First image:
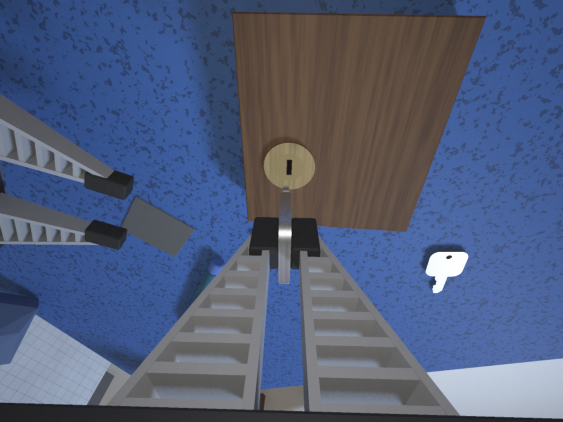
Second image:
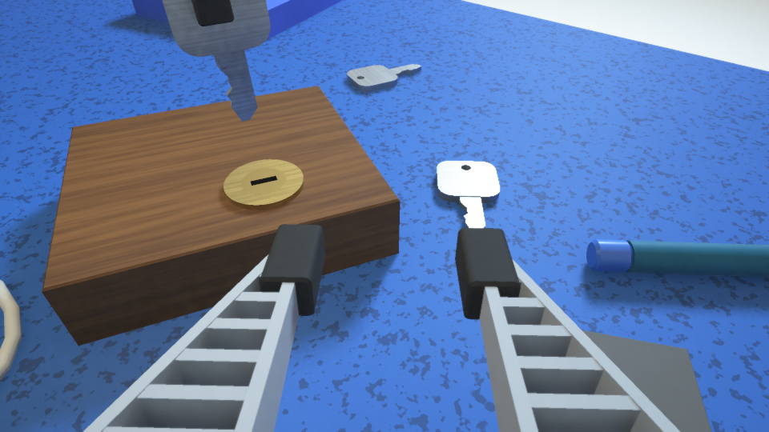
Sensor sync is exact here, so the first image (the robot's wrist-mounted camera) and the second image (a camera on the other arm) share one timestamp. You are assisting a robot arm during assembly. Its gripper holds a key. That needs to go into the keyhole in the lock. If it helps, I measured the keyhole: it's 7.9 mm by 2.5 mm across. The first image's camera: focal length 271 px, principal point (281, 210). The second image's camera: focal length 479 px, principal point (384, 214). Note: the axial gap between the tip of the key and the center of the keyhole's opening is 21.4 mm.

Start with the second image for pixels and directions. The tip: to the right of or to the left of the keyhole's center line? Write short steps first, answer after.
Tip at (245, 118), keyhole at (263, 180)
Gap along the axis ≈ 21.4 mm
Pushed straight in, it lands at (258, 181)
Its miss has a component of 5.6 px to the left
Scale that way ≈ 3.36 px/mm
Offset = 5.6 / 3.36 = 1.7 mm
Answer: Left
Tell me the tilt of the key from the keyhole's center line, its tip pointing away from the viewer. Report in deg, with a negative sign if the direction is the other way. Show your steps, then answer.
If it were straight, the key would be seen about 63° from end-on
It's seen about 67° from end-on
Its rear end leans 67 - 63 = 4° away from the viewer, so its tip points toward the viewer
Answer: -4
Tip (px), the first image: (285, 188)
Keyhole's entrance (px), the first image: (289, 167)
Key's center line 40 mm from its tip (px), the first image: (284, 258)
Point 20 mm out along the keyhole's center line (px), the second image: (252, 122)
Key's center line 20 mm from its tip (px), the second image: (227, 46)
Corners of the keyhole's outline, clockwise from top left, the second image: (250, 181), (275, 175), (277, 180), (251, 185)
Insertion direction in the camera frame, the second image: [0.00, 0.77, 0.64]
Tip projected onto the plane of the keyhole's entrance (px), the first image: (289, 164)
